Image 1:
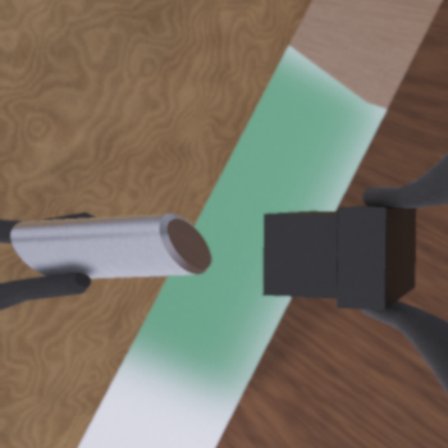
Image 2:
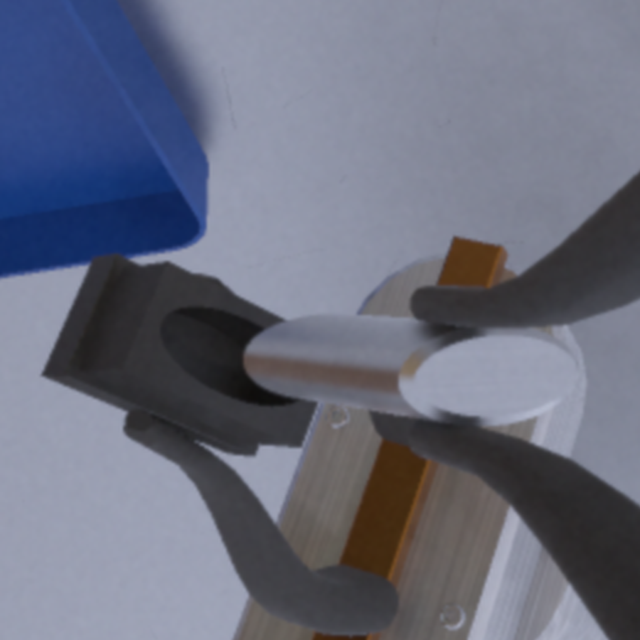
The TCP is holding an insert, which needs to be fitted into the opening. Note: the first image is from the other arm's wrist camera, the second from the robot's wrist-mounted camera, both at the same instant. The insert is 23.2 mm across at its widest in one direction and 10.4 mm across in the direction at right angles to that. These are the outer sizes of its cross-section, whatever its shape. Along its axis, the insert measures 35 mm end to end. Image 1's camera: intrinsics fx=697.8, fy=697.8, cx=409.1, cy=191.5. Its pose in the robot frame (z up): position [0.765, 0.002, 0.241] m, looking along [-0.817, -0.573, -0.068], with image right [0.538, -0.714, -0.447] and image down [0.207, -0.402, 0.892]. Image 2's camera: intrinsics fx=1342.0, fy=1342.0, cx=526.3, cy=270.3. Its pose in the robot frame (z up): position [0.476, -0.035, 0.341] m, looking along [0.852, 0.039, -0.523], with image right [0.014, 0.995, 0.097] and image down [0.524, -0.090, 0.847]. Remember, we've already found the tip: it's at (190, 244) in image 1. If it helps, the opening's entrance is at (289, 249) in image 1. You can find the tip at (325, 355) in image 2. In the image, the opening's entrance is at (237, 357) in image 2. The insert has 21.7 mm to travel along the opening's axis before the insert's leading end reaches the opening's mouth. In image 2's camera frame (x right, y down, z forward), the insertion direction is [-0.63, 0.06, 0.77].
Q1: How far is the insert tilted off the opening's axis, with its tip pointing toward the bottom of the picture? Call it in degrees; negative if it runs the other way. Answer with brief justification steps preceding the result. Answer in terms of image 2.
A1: Tip at (325, 355)
30 mm back along its center line: (470, 372)
If it were straight, that would be at (473, 353)
The difference has a component of 18.9 px toward the bottom of the picture
At about 9.55 px/mm, that's 18.9 / 9.55 = 2.0 mm
Its back end leans asin(2.0 / 30) = 4° that way, so its tip points toward the top of the picture
=> -4
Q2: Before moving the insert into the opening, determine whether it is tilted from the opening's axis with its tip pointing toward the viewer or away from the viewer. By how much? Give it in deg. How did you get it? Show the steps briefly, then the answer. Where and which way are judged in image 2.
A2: Tip at (325, 355)
30 mm back along its center line: (470, 372)
If it were straight, that would be at (473, 353)
The difference has a component of 2.3 px toward the viewer
At about 7.63 px/mm, that's 2.3 / 7.63 = 0.3 mm
Its back end leans asin(0.3 / 30) = 1° that way, so its tip points away from the viewer
=> away, 1°
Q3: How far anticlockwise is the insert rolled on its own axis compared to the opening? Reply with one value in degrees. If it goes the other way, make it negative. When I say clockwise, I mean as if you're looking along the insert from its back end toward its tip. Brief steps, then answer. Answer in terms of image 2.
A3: Across its tip, its midline runs from (325, 389) to (326, 322)
Matched to the opening, that would run from (313, 386) to (338, 325)
So it's rolled about 25° anticlockwise
=> 25
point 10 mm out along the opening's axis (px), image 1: (244, 247)
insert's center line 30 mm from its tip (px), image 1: (63, 250)
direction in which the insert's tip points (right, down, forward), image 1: [0.99, -0.05, -0.16]
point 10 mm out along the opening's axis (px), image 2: (273, 356)
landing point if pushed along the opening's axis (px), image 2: (242, 357)
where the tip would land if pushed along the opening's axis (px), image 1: (288, 247)
